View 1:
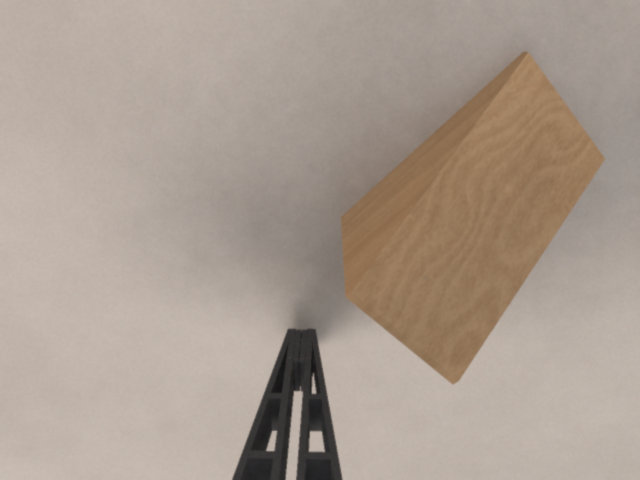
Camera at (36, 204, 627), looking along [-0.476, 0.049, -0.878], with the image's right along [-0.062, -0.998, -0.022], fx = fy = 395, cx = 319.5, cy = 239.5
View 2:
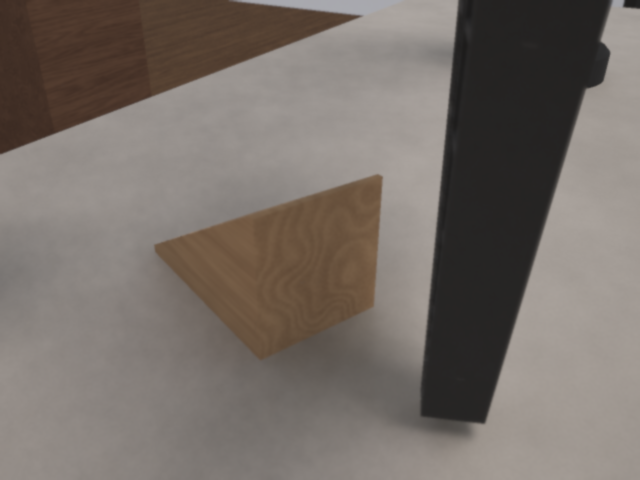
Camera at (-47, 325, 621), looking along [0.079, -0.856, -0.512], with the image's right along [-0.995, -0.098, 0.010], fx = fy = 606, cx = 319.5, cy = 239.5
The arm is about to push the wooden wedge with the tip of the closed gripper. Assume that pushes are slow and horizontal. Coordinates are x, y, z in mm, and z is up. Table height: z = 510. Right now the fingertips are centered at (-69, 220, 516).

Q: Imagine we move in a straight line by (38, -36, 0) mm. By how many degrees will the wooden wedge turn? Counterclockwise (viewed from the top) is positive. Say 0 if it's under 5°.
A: 0

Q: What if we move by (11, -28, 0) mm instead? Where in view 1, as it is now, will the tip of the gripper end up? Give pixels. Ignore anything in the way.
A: (377, 317)
